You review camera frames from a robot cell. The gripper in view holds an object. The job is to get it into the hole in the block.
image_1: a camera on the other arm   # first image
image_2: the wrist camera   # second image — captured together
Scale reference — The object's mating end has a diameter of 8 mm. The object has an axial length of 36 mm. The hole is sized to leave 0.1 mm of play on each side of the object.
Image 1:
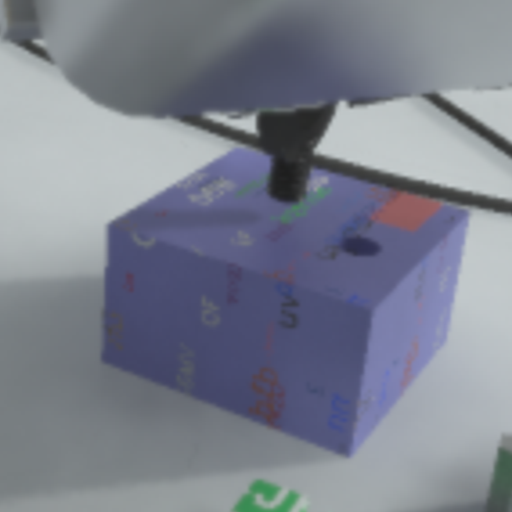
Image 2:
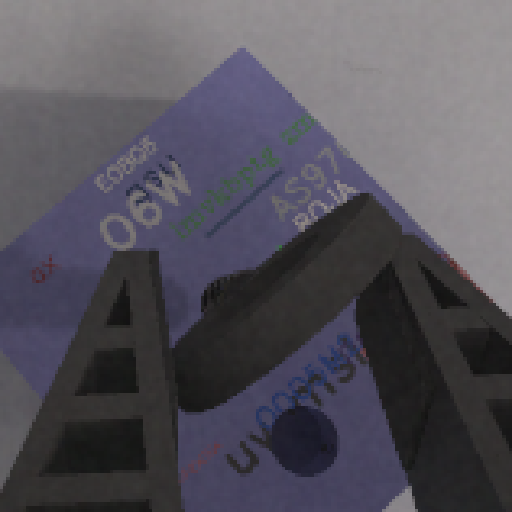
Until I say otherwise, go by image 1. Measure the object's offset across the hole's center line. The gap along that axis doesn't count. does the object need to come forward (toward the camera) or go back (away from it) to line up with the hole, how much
forward, 10 mm
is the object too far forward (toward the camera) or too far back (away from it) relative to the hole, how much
too far back, 10 mm
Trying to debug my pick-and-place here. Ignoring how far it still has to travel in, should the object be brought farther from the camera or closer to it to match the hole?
Closer
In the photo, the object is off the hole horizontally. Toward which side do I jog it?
The right side
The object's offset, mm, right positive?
-15 mm
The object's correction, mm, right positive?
15 mm
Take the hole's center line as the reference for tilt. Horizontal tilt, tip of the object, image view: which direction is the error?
Left
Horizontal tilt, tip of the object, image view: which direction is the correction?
Right
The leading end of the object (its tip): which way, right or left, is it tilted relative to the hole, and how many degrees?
Left, 3°
